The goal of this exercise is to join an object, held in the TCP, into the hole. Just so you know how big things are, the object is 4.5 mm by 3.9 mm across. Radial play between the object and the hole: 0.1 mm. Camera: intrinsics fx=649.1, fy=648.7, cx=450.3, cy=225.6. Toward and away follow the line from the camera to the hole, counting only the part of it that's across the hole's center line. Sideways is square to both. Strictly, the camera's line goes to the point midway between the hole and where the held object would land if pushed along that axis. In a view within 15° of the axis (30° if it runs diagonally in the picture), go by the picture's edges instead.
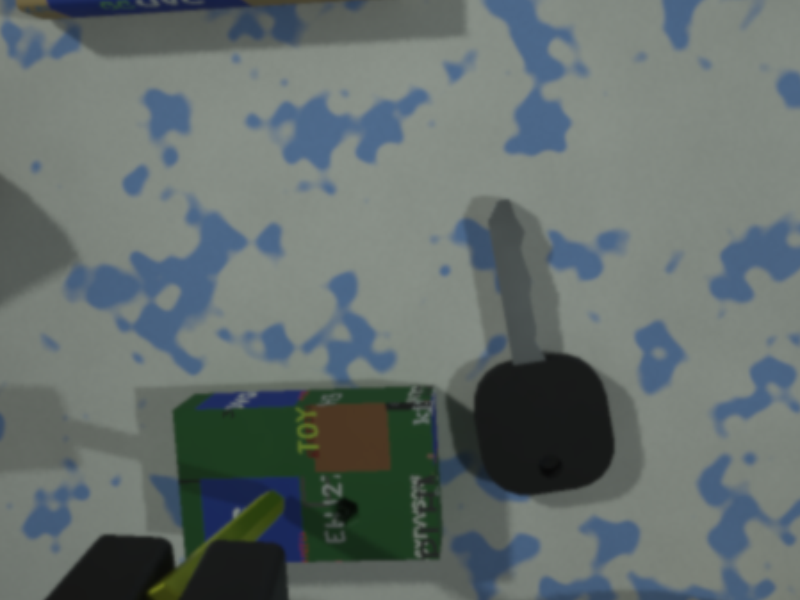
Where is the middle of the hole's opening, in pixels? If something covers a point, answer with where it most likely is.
[344, 512]

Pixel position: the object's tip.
[272, 503]

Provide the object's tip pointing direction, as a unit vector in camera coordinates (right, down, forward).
[0.04, 0.13, 0.99]

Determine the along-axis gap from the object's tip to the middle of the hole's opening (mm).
1.9

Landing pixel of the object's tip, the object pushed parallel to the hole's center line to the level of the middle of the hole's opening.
[276, 498]

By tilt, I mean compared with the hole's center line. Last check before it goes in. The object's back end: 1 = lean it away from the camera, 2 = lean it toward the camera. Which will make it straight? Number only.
1

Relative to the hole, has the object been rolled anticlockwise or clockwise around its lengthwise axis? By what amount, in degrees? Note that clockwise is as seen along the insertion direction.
4° clockwise
